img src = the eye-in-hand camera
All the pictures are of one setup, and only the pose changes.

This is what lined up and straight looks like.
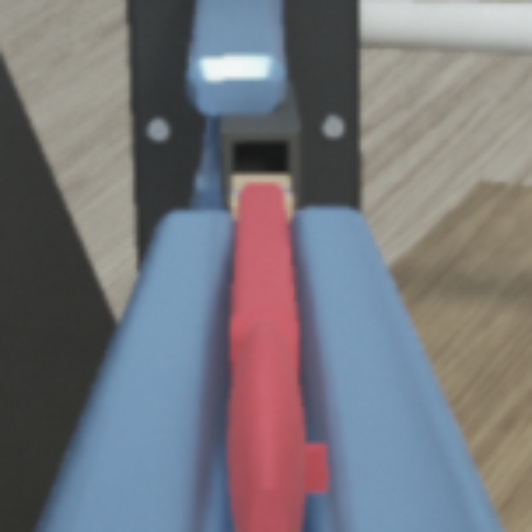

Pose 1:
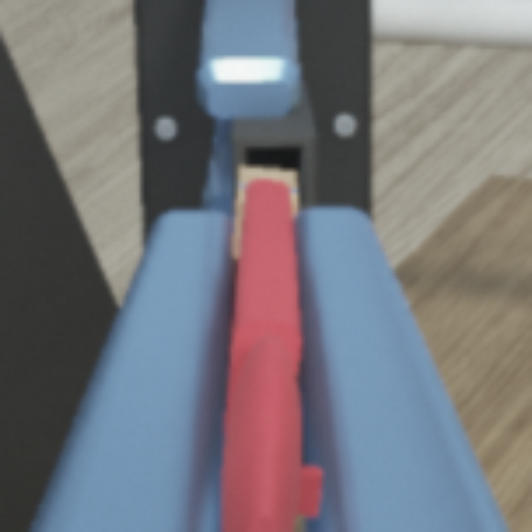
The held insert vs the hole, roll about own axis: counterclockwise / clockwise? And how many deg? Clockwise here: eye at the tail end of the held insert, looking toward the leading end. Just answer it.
7 degrees clockwise

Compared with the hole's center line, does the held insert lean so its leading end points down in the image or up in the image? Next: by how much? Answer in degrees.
1 degree up

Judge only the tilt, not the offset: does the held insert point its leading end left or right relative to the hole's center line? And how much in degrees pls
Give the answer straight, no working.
0 degrees

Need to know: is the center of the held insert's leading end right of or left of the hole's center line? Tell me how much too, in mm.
1 mm left

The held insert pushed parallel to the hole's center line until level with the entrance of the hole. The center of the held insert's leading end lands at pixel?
[264, 173]

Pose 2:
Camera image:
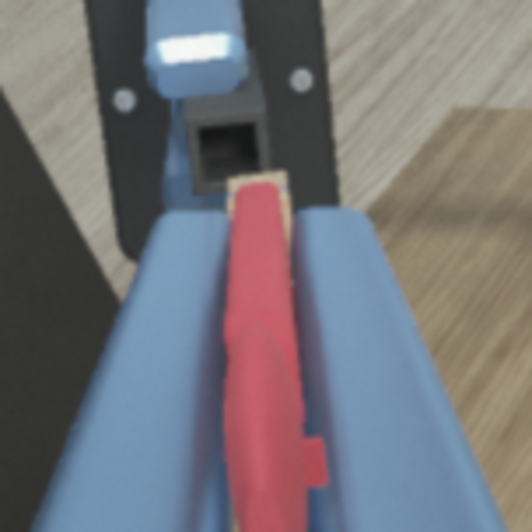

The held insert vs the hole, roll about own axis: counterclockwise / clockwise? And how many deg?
2 degrees counterclockwise

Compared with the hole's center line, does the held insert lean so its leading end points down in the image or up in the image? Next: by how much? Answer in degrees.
3 degrees down

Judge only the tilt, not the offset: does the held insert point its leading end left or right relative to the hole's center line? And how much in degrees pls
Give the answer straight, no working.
2 degrees right

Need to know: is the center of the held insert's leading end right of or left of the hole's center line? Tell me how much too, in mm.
4 mm right

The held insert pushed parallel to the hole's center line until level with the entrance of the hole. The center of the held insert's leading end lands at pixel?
[256, 168]

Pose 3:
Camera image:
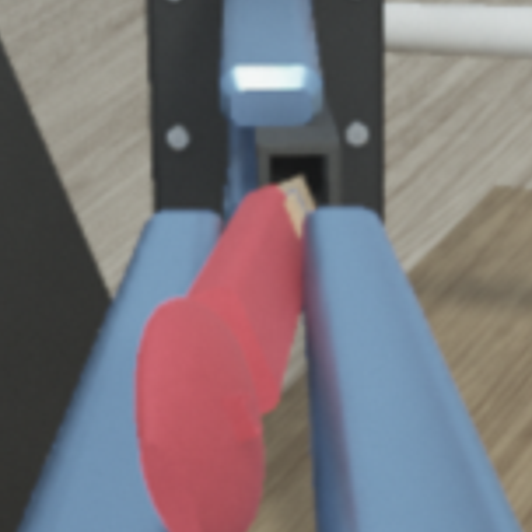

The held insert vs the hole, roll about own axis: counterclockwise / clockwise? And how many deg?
22 degrees counterclockwise

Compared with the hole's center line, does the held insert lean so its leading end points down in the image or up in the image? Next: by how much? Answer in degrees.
3 degrees down

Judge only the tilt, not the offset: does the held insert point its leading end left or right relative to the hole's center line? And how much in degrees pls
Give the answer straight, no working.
6 degrees right

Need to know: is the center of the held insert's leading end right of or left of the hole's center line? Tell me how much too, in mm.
2 mm left

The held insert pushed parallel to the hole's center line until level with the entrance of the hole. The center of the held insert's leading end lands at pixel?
[284, 189]

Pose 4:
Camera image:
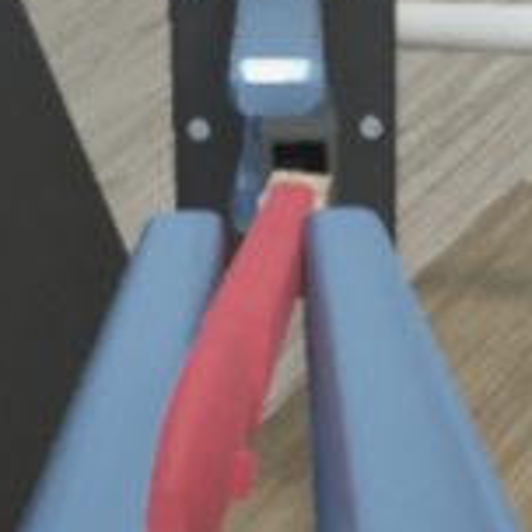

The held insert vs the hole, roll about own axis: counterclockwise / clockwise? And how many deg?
6 degrees clockwise

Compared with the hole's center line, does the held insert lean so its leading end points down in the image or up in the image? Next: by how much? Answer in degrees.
0 degrees

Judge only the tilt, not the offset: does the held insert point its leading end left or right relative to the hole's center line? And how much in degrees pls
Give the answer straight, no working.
6 degrees right

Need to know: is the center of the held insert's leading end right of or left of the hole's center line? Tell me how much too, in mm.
0 mm

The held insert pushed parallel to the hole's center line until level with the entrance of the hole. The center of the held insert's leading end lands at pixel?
[299, 159]
